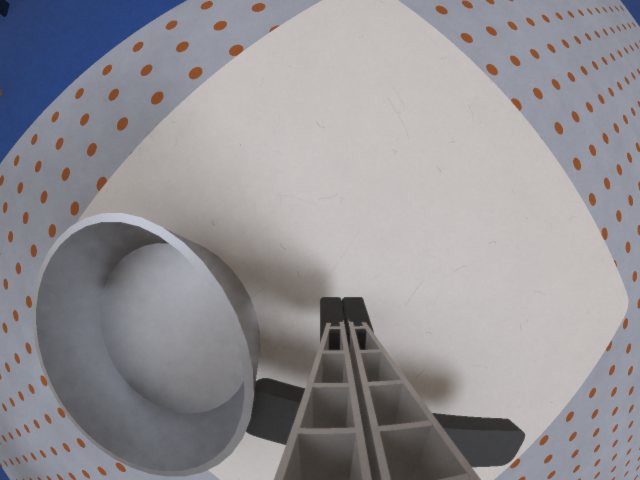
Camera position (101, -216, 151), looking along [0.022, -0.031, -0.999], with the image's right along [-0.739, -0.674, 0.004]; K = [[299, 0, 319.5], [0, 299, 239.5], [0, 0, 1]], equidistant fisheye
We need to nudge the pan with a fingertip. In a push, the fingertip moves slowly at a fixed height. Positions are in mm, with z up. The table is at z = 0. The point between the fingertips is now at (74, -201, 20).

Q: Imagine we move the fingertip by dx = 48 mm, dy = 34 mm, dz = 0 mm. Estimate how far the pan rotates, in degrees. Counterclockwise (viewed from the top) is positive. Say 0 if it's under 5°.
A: 8
